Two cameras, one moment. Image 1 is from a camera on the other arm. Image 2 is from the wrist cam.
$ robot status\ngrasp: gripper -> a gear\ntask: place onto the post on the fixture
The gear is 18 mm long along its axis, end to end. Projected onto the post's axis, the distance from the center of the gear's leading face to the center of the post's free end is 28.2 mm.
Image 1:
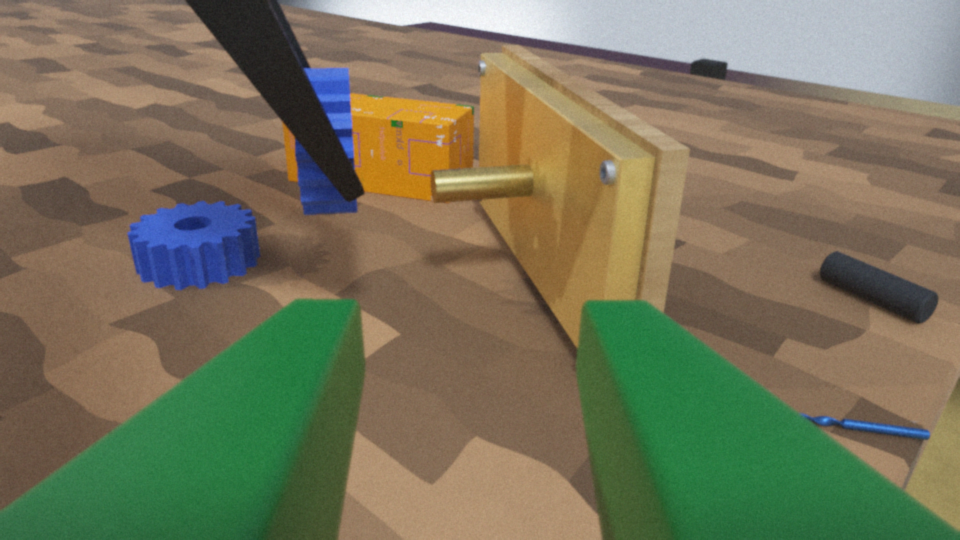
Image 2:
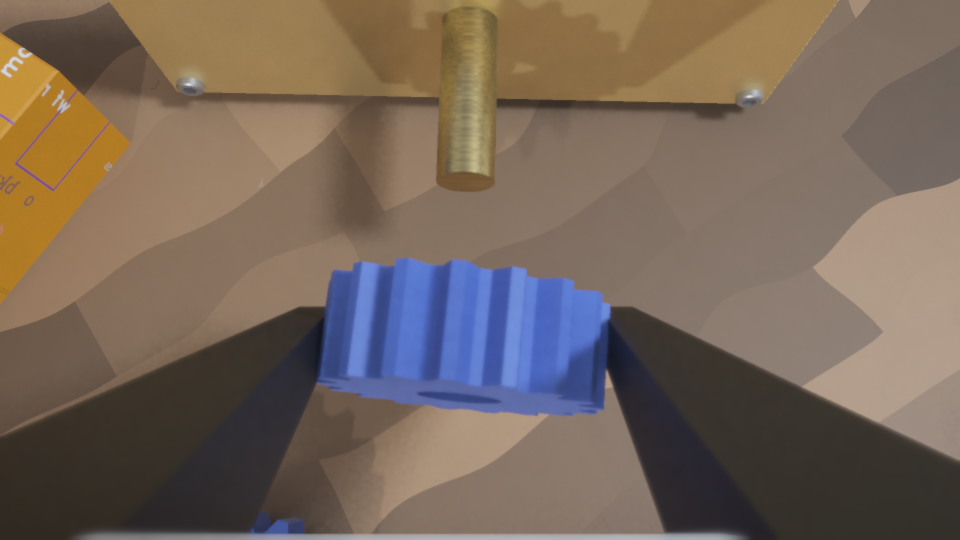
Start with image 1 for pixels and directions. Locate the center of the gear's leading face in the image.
[353, 141]

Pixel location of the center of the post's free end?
[433, 186]

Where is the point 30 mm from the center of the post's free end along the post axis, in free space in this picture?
[350, 192]

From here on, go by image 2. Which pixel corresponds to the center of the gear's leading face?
[469, 296]

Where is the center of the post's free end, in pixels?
[465, 182]

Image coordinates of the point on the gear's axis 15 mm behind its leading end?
[460, 381]

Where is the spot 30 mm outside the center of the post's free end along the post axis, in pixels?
[461, 326]

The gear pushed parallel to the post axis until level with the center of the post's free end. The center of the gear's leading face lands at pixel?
[473, 146]

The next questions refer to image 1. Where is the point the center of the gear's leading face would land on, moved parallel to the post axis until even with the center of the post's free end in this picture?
[433, 137]

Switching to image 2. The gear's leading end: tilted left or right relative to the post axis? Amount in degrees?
right, 4 degrees

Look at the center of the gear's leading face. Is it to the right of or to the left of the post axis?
right

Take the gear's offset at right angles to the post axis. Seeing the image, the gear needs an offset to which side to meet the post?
The left

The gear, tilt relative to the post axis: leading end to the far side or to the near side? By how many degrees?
0 degrees

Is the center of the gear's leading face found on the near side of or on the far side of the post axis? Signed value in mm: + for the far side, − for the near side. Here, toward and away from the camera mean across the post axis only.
-19.1
